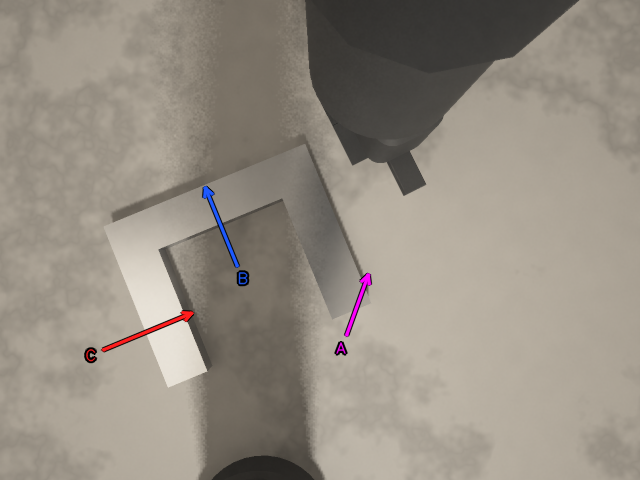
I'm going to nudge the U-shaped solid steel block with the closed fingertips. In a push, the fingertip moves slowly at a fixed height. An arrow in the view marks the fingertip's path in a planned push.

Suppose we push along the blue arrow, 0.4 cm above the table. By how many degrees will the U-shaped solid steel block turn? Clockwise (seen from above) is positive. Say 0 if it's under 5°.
0

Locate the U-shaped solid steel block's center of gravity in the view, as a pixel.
(232, 247)
